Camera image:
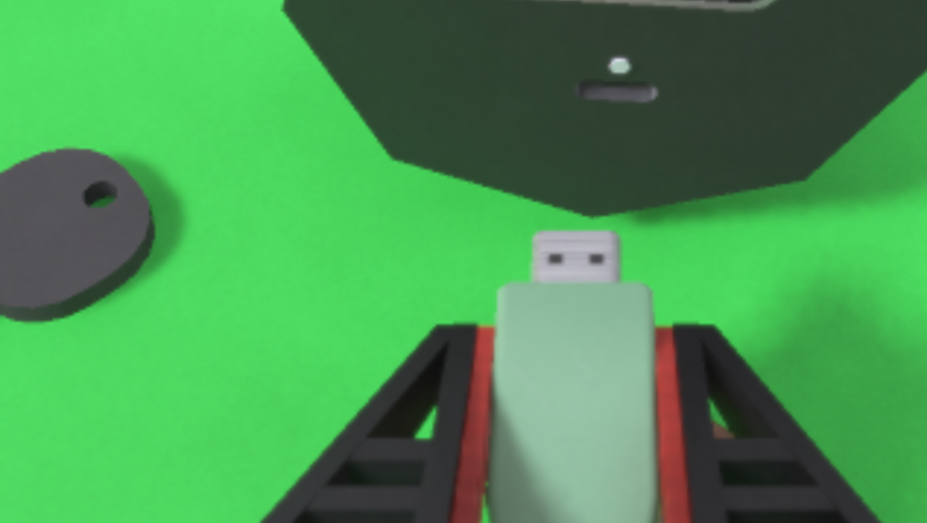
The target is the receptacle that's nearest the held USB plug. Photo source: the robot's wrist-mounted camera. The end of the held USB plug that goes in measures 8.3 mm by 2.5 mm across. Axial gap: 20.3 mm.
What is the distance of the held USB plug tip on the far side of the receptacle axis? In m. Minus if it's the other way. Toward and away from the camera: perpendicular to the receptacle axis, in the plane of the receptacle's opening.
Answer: -0.0031
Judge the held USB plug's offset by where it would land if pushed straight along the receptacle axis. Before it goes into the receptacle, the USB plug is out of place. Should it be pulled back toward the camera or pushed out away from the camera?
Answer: Pushed out
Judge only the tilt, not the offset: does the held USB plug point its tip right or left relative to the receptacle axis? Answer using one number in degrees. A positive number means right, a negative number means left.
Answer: 0
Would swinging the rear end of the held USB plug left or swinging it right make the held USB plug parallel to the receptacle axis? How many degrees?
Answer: 0 deg
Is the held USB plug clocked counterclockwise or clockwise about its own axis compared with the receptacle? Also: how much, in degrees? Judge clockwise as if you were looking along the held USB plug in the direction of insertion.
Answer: 5 deg counterclockwise
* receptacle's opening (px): (615, 91)
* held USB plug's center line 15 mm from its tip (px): (575, 384)
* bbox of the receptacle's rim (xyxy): [574, 80, 656, 101]
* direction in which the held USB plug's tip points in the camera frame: [0.00, -0.75, 0.66]
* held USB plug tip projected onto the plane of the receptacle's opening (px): (578, 72)
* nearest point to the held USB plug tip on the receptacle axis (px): (618, 254)
